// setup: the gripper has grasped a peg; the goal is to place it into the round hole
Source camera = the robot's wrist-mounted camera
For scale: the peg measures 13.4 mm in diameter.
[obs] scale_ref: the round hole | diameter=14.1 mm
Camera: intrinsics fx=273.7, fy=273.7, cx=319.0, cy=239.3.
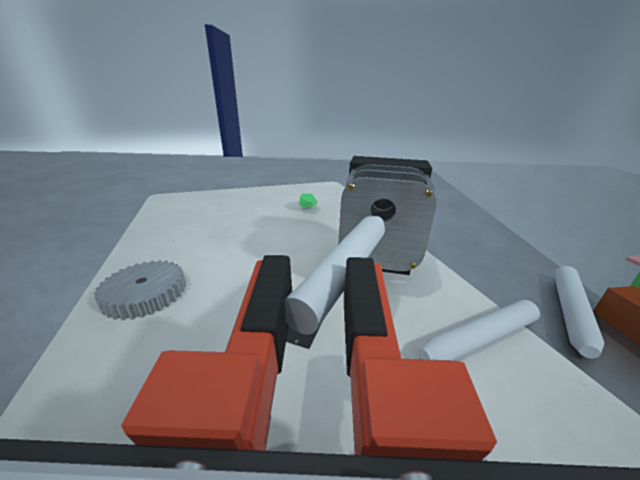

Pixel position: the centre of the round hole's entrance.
(382, 210)
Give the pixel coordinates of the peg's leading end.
(376, 223)
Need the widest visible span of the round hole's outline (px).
26 px
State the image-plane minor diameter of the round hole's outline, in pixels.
23 px
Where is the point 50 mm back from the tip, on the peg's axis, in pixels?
(340, 266)
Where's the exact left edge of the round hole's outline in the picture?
(370, 210)
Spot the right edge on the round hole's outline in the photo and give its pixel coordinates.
(395, 211)
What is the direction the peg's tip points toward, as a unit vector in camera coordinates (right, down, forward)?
[0.45, -0.40, 0.80]
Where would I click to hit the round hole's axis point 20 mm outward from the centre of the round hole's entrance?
(382, 225)
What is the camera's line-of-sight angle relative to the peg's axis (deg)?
26 degrees
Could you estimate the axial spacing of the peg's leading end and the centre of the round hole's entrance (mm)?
8 mm
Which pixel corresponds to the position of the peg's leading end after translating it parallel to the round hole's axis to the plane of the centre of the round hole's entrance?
(377, 217)
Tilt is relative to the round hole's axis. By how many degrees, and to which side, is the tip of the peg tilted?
14° to the right
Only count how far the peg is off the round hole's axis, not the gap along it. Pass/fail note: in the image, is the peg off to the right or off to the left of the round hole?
Off to the left
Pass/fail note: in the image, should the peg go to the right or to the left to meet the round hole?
To the right
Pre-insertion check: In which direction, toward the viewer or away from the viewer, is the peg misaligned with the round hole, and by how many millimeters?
Away from the viewer, 4 mm
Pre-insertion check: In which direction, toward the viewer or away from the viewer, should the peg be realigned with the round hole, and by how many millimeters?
Toward the viewer, 4 mm
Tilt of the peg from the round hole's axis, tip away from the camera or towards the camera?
Away
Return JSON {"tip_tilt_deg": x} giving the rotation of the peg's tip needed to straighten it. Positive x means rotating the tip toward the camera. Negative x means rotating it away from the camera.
{"tip_tilt_deg": 2}
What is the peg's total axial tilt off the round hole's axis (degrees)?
15 degrees
